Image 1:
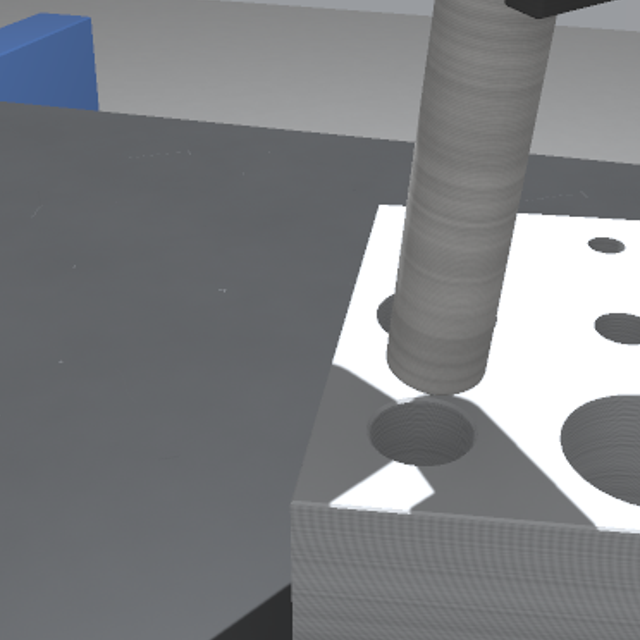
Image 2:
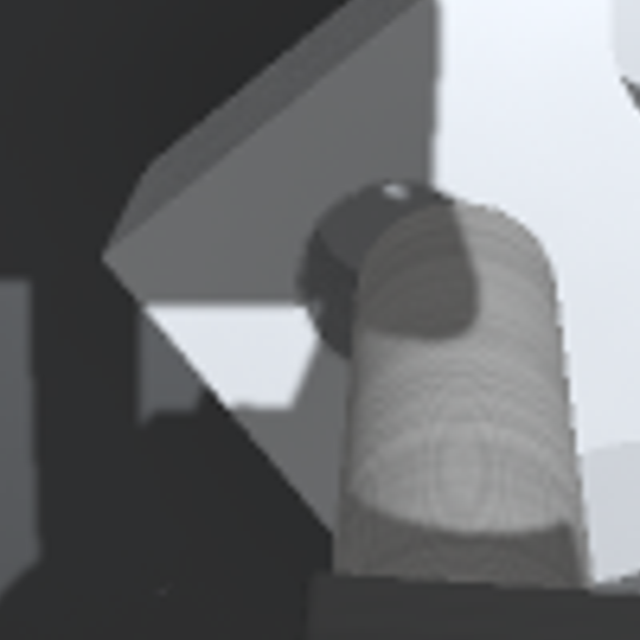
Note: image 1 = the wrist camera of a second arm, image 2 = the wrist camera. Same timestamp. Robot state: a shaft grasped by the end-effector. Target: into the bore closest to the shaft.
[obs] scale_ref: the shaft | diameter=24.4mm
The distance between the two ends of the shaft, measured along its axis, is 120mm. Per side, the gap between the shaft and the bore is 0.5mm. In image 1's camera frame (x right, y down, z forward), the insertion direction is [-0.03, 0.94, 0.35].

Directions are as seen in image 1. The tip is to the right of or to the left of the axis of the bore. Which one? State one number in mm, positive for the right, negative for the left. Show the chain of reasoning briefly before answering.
Tip at (435, 366), bore at (422, 429)
Gap along the axis ≈ 13.7 mm
Pushed straight in, it lands at (433, 413)
Its miss has a component of 10.4 px to the right
Scale that way ≈ 4.09 px/mm
Offset = 10.4 / 4.09 = 2.5 mm
Answer: 2.5
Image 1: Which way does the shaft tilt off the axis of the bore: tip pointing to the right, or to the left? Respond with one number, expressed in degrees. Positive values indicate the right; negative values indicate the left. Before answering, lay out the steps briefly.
Tip at (435, 366)
50 mm back along its center line: (464, 190)
If it were straight, that would be at (443, 175)
The difference has a component of 21.7 px to the right
At about 4.5 px/mm, that's 21.7 / 4.5 = 4.8 mm
Its tail end leans asin(4.8 / 50) = 6° that way, so its tip points to the left
Answer: -6
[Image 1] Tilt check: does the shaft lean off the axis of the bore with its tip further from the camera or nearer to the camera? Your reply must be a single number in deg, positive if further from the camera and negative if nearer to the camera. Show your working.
Tip at (435, 366)
50 mm back along its center line: (464, 190)
If it were straight, that would be at (443, 175)
The difference has a component of 11.0 px nearer to the camera
At about 1.72 px/mm, that's 11.0 / 1.72 = 6.4 mm
Its tail end leans asin(6.4 / 50) = 7° that way, so its tip points further from the camera
Answer: 7
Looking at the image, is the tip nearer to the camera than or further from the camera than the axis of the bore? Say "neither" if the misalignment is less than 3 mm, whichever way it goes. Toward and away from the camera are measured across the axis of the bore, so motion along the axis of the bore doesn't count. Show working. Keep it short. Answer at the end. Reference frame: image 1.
Image 1: tip at (435, 366), bore at (422, 429)
Image 2: tip at (456, 291), bore at (398, 282)
Let g be the gap along the axis, d the offset away from image 1's camera, and s the offset to the right in image 1
s ≈ 2.5 mm
In image 1 it looks 15.0 mm out along the axis: 0.8 g + 0.6 d = 15.0
In image 2 it looks 7.0 mm across the axis (right is positive): 0.81 d + 0.59 s = 7.0
Solving: g = 13.6 mm, d = 6.8 mm
Answer: Further
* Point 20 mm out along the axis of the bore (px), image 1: (424, 358)
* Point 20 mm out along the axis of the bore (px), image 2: (401, 324)
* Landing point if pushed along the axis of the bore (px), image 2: (451, 264)
